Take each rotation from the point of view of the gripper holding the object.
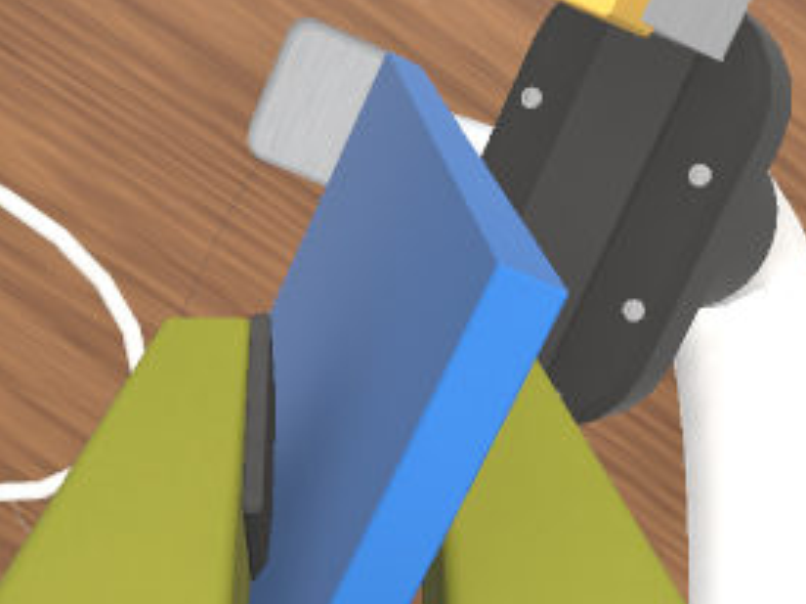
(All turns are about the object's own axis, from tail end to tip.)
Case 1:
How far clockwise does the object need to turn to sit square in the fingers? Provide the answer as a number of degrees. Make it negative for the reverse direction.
-24
